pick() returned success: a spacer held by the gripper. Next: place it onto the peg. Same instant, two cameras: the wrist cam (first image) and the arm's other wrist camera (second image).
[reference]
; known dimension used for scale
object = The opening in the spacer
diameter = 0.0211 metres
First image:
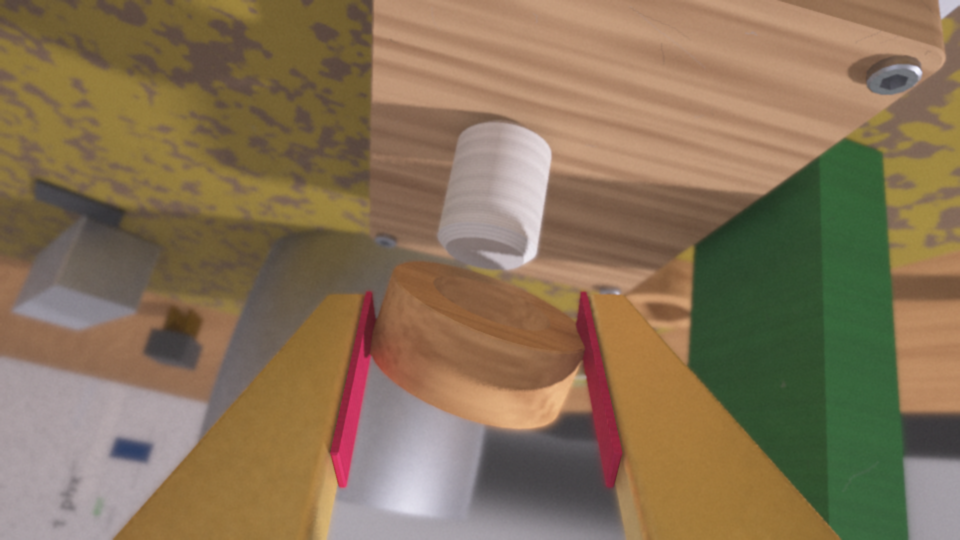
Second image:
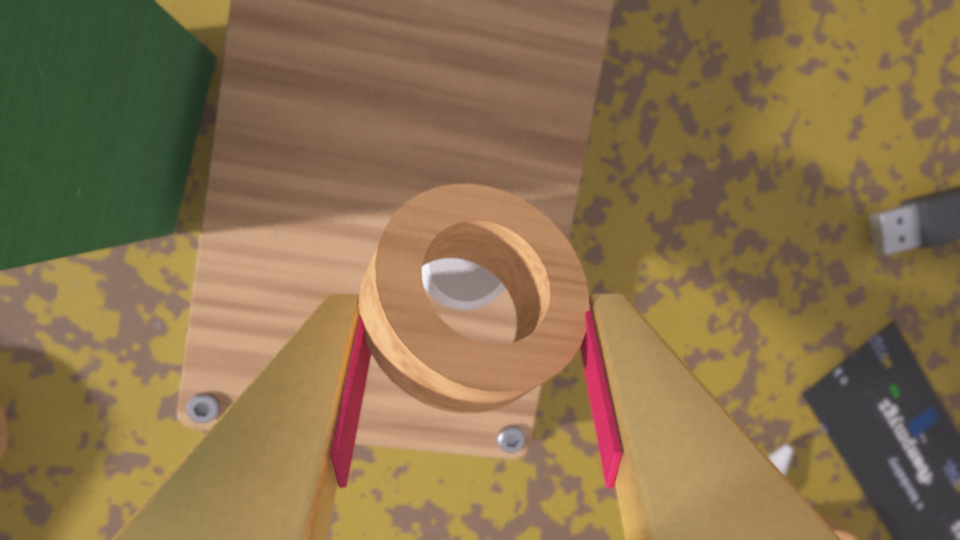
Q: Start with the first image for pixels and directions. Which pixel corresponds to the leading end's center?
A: (492, 301)
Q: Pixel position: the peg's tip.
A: (484, 254)
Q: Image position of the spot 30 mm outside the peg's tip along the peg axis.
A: (454, 414)
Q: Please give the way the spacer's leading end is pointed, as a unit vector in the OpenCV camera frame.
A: [0.34, -0.91, -0.23]
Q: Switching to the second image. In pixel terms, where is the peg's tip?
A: (468, 262)
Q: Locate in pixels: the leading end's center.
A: (460, 312)
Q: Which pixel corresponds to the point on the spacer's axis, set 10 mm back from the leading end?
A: (480, 288)
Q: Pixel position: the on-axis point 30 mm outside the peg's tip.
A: (502, 286)
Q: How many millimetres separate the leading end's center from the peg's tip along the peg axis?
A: 11.3 mm
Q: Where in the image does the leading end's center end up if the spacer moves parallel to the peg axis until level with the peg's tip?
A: (451, 301)
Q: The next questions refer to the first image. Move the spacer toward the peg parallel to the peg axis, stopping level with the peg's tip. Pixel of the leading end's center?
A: (502, 241)
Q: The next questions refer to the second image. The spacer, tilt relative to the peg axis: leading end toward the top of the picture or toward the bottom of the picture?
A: down
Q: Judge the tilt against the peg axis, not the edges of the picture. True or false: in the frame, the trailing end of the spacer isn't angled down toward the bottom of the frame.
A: True
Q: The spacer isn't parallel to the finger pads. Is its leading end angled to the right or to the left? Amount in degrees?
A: left, 20 degrees
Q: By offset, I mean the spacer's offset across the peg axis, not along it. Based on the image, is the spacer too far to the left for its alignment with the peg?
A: Yes
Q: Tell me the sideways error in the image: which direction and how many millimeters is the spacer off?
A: Left, 3.2 mm
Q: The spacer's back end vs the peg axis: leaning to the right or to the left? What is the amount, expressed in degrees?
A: right, 11 degrees
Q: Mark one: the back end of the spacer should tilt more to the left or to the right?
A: left
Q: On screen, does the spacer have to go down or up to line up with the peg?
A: Up
